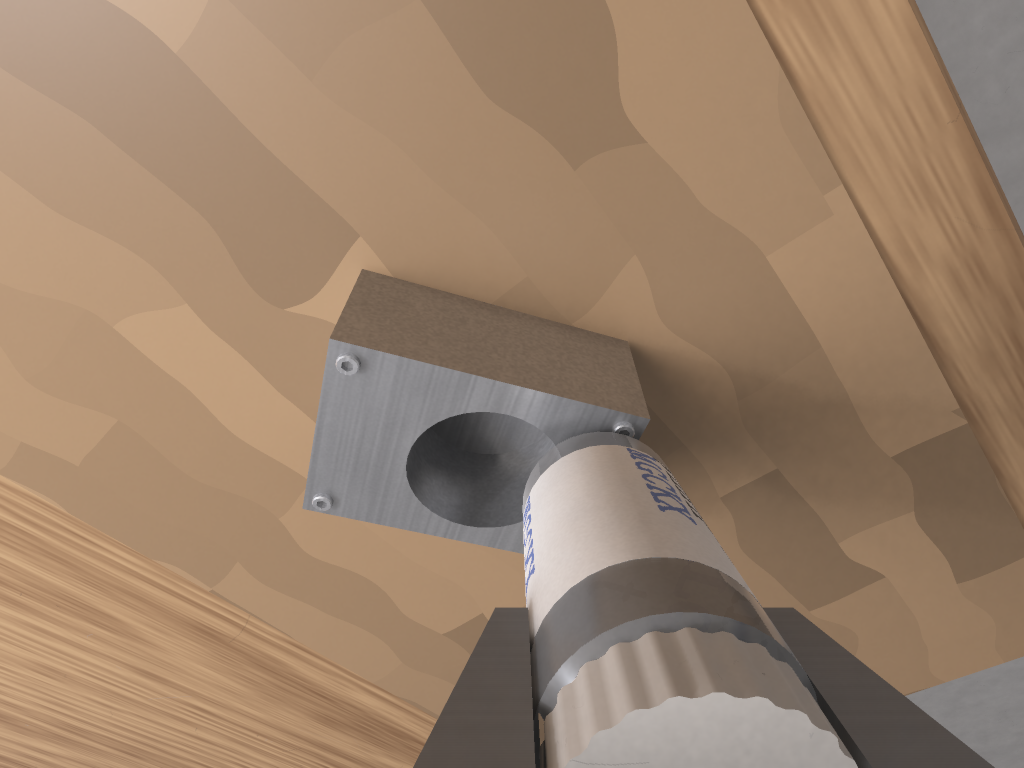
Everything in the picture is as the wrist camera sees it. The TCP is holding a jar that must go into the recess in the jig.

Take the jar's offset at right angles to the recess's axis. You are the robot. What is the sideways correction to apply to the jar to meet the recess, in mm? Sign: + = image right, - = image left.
-31 mm
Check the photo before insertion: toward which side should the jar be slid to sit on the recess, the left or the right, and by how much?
The left, 31 mm
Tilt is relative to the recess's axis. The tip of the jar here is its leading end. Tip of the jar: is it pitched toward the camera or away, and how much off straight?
Away, 22°
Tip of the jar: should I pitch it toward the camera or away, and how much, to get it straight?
Toward, 22°
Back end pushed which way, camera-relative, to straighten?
Away from the camera.
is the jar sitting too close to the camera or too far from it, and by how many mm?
too far from the camera, 4 mm
